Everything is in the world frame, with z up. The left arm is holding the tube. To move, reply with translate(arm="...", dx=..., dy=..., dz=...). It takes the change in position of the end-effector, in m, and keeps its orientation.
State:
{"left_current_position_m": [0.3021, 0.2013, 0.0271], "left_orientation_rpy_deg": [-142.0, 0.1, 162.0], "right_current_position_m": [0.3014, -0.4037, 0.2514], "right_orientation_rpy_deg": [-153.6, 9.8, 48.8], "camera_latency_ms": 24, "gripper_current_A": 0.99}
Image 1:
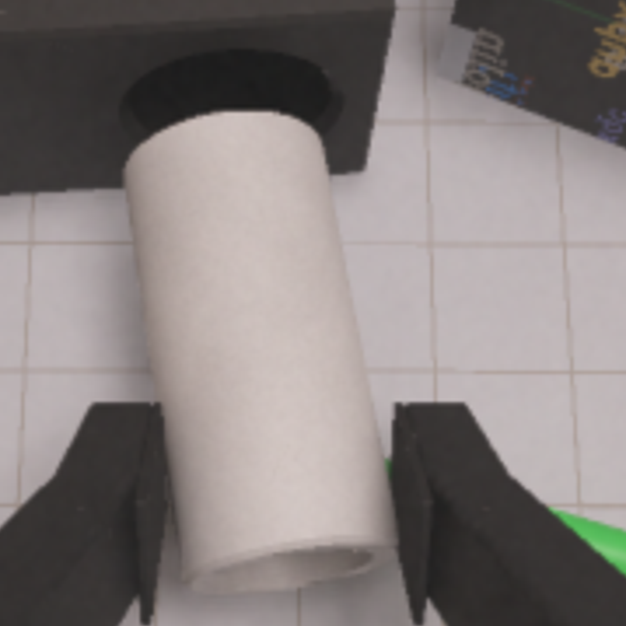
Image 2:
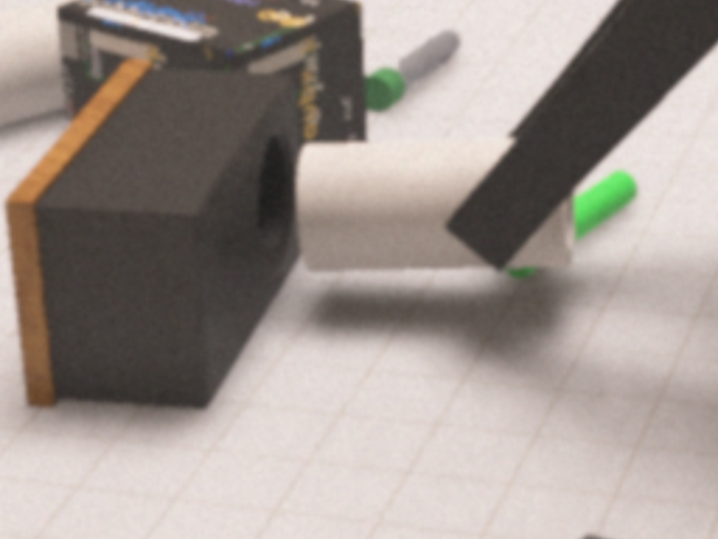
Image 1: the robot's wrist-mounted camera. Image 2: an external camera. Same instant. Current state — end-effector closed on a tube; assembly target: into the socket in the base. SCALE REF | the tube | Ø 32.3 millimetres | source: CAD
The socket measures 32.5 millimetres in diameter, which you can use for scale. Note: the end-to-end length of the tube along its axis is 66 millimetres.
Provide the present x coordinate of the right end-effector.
0.3014
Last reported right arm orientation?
[-153.6, 9.8, 48.8]
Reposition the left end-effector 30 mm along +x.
translate(arm="left", dx=0.0300, dy=0.0000, dz=0.0000)
